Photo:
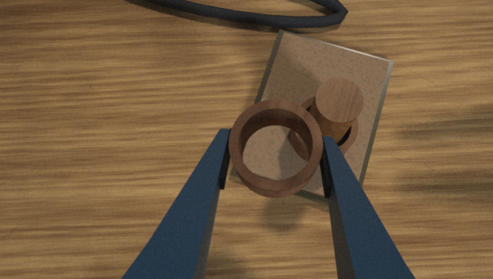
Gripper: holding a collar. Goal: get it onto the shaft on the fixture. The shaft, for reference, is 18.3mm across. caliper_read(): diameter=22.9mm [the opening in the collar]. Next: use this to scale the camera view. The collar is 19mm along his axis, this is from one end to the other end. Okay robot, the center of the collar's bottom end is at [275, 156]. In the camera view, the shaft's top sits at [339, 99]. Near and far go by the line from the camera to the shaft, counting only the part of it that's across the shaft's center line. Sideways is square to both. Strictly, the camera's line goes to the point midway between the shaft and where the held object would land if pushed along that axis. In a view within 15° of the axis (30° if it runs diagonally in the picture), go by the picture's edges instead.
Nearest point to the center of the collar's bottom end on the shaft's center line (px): [343, 91]
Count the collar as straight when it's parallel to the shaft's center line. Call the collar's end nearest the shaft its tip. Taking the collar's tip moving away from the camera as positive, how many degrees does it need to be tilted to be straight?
-2°
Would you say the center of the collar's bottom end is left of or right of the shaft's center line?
Left
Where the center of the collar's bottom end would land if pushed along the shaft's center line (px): [274, 161]
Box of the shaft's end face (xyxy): [315, 77, 363, 122]
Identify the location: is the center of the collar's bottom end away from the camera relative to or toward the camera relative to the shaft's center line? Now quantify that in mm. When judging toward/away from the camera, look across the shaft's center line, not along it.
Toward, 32.3 mm
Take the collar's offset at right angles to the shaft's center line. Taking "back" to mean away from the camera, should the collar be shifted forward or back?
back
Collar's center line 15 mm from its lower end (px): [275, 146]
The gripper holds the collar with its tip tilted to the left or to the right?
The tip is tilted to the right.
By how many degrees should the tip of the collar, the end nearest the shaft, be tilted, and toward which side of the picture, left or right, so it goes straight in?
2° to the left
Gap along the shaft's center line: 8.0 mm
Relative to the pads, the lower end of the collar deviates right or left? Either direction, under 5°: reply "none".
none
